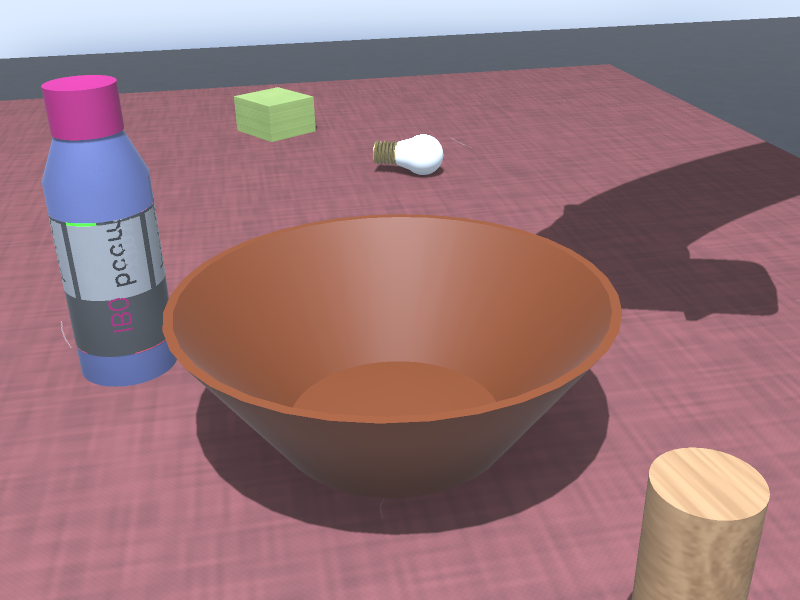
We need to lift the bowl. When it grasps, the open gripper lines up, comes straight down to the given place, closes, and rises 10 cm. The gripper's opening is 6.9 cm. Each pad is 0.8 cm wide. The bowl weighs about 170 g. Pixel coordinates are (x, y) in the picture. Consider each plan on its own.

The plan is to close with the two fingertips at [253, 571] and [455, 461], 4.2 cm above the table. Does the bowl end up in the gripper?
No.

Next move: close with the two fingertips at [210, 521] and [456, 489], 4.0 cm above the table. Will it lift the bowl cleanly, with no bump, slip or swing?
No.
